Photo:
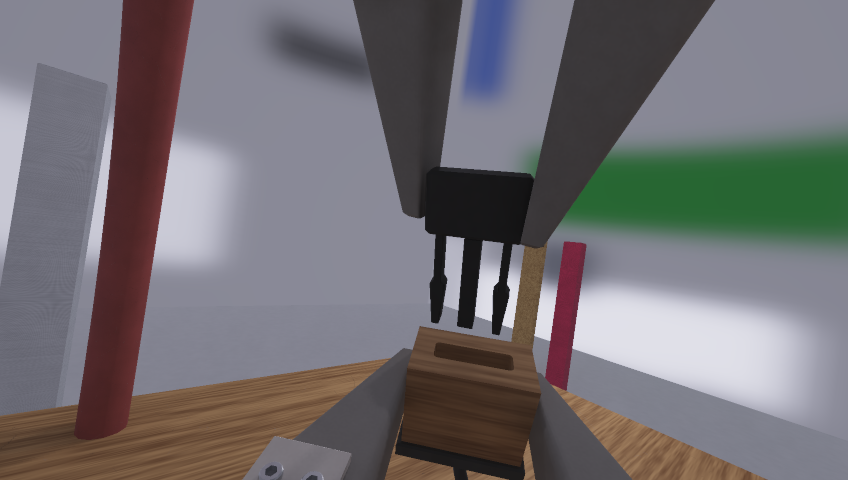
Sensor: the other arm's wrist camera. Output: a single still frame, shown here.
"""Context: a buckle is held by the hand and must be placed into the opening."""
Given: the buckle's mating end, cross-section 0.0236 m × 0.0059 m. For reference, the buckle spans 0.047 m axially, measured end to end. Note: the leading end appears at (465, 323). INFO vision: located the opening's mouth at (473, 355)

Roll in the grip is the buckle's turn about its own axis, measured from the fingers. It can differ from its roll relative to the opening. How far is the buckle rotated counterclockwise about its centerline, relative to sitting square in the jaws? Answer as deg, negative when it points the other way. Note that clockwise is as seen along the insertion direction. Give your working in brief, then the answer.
Across its leading end, its midline runs from (433, 317) to (500, 329)
Square in the fingers, that would run from (435, 313) to (499, 333)
So it's rolled about 12° counterclockwise
So: 12
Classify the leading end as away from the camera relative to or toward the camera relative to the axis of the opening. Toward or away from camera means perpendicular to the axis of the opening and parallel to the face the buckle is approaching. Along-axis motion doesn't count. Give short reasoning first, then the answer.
Leading end at (465, 323), opening at (473, 355)
Gap along the axis ≈ 9.4 mm
Pushed straight in, it lands at (462, 347)
Its miss has a component of 6.1 px away from the camera
Scale that way ≈ 2.08 px/mm
Offset = 6.1 / 2.08 = 2.9 mm
So: Away
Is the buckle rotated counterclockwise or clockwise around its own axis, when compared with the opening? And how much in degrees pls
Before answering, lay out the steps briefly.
Across its leading end, its midline runs from (433, 317) to (500, 329)
Matched to the opening, that would run from (432, 319) to (500, 327)
So it's rolled about 6° clockwise
So: Clockwise, 6°
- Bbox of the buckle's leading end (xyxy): [430, 312, 500, 335]
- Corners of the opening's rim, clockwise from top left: (436, 341), (512, 355), (514, 371), (433, 356)
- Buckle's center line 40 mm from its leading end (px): (477, 199)
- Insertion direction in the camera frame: [-0.08, 0.92, 0.37]
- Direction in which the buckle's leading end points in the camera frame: [-0.03, 0.93, 0.37]
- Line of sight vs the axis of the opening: 50°
